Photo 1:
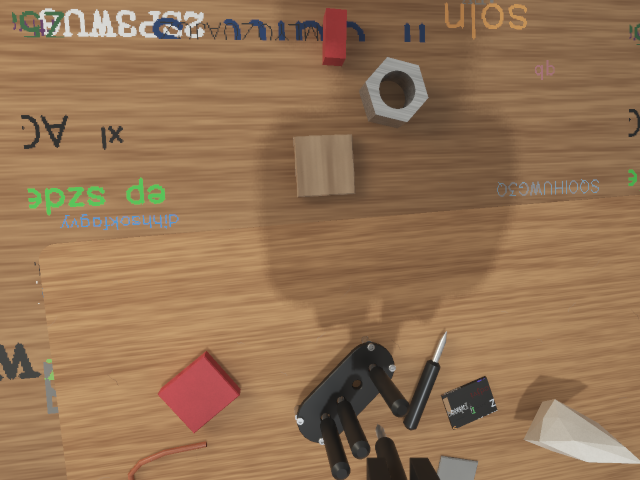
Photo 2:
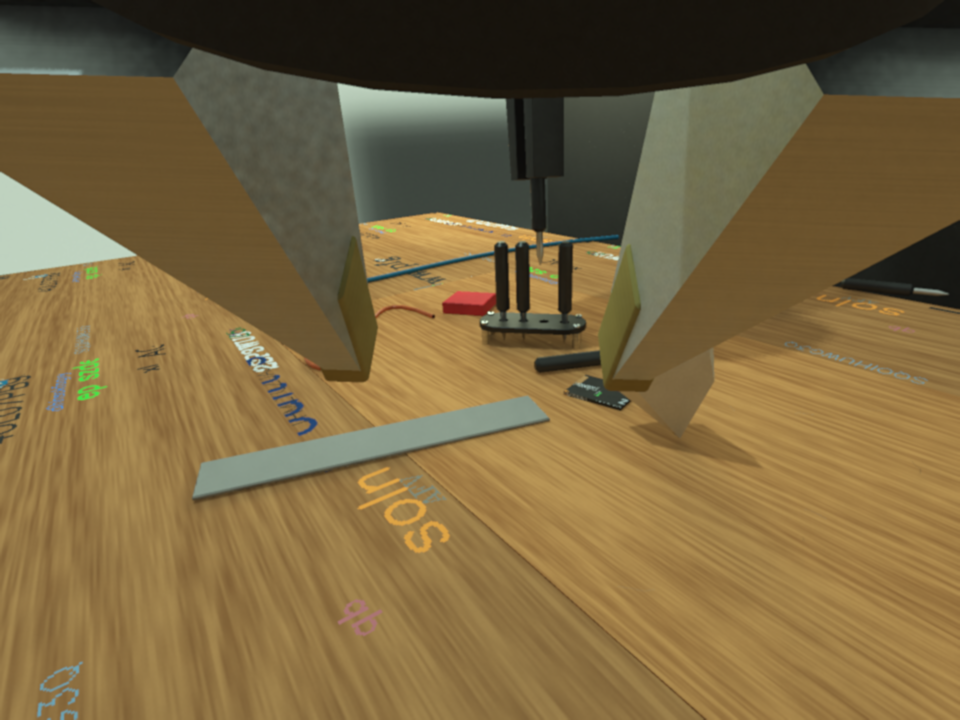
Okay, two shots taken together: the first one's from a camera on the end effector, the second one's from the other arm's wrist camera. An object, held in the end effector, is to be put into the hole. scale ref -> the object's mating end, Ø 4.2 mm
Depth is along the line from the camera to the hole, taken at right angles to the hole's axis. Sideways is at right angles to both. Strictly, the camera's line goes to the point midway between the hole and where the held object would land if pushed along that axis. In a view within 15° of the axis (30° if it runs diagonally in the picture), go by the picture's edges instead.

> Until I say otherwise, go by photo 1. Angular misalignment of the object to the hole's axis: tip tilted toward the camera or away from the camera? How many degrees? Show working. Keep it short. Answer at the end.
If it were straight, the object would be seen about 32° from end-on
It's seen about 26° from end-on
Its tail end leans 32 - 26 = 6° toward the camera, so its tip points away from the camera
So: 6° away

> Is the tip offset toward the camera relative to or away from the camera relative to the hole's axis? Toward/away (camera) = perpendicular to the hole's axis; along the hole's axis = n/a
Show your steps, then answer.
Photo 1: tip at x=377, y=424, hole at x=357, y=385
Photo 2: tip at x=540, y=265, hole at x=543, y=321
Let g be the gap along the axis, d the offset away from photo 1's camera, and s the offset to the right in photo 1
s ≈ -0.2 mm
In photo 1 it looks 20.4 mm out along the axis: 0.44 g + 0.9 d = 20.4
In photo 2 it looks 33.8 mm out along the axis: 0.94 g - 0.3 d - 0.14 s = 33.8
Solving: g = 37.3 mm, d = 4.4 mm
So: Away

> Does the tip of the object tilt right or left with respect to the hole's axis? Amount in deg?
5° right
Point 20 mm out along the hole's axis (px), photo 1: x=365, y=400
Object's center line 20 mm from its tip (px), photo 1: x=384, y=444
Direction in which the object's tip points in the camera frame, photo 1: [0.00, 0.00, 1.00]
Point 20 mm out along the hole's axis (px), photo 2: x=543, y=291
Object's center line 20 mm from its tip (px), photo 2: x=539, y=231
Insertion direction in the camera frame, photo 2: [0.05, 0.92, 0.40]
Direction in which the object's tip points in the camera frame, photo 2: [0.07, 0.96, 0.26]
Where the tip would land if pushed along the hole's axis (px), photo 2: x=540, y=323
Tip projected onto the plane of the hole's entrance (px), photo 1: x=360, y=391

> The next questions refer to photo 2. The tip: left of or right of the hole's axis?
Left

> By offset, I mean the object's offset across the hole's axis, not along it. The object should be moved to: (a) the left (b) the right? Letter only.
b
